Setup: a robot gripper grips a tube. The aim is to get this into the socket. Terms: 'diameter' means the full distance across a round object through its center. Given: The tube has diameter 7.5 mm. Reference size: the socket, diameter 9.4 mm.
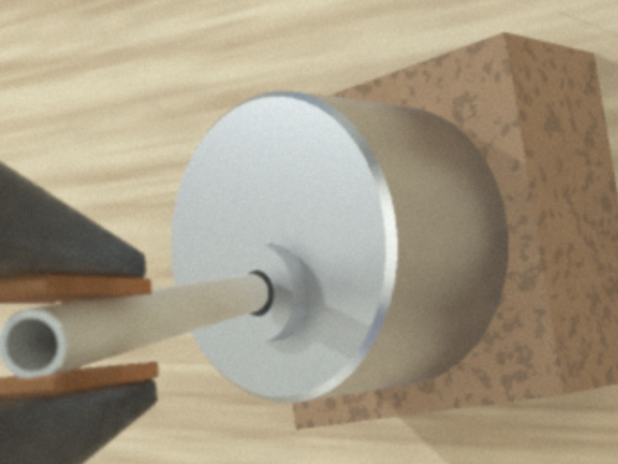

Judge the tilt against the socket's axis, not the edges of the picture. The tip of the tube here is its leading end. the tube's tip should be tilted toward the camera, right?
yes

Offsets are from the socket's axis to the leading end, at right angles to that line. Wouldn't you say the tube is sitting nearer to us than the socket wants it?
Yes

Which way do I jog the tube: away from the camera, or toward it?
away

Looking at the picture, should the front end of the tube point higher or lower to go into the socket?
lower

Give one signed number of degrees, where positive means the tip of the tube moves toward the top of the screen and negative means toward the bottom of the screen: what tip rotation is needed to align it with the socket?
-2.1

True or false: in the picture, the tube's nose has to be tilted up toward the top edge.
False
